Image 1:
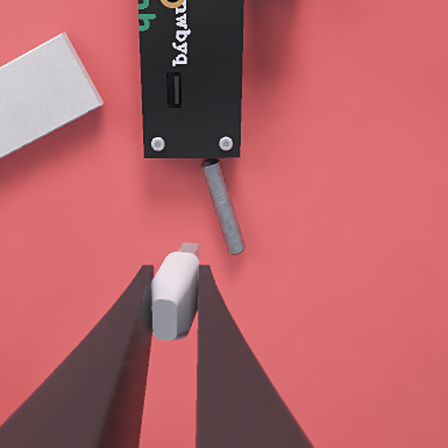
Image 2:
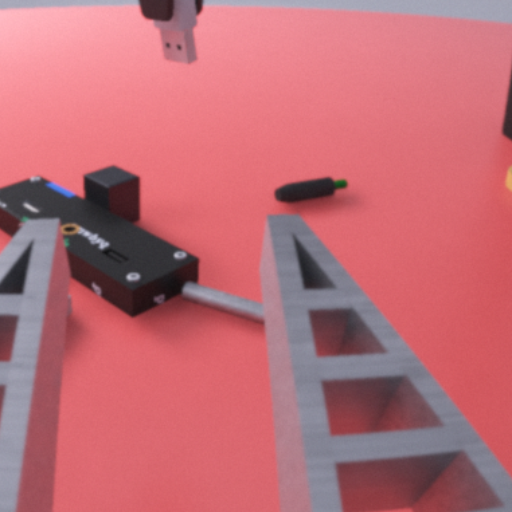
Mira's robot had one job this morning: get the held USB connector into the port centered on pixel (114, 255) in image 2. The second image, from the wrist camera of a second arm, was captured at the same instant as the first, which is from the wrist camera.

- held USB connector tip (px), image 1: [191, 264]
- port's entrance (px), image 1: [174, 90]
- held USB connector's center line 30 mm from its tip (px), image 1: [167, 313]
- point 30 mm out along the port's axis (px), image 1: [172, 104]
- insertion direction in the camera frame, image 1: [-0.02, -0.42, 0.91]
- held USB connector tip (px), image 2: [180, 60]
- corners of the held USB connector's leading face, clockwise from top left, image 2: [163, 59], [173, 55], [198, 60], [188, 64]
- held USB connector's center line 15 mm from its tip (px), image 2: [174, 17]
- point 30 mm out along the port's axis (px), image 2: [112, 189]
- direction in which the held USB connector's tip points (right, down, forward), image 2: [0.16, 0.84, 0.52]
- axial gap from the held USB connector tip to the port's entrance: 86.4 mm
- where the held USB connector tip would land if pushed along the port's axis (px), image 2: [177, 280]
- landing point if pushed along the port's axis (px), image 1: [190, 175]
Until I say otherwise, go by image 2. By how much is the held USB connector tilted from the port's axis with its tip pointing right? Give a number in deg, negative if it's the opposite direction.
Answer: 8.8
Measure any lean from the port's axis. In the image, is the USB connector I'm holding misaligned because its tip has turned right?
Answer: Yes
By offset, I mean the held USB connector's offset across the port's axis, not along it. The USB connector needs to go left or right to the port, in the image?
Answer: Left
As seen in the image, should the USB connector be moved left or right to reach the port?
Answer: Left
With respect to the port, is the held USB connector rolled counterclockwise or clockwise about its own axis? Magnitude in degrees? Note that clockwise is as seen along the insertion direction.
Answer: 0.0°
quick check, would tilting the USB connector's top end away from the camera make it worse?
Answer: no
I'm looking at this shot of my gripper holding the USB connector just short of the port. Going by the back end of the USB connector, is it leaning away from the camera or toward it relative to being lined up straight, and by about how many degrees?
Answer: Toward the camera, 5.5°
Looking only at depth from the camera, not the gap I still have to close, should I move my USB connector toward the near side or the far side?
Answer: Toward the far side.
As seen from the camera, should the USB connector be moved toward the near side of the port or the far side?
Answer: far
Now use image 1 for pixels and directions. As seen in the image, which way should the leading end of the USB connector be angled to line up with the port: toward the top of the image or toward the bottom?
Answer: top
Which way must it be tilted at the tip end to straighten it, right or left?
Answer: left
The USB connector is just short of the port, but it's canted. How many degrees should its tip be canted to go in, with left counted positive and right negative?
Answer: +10.2°
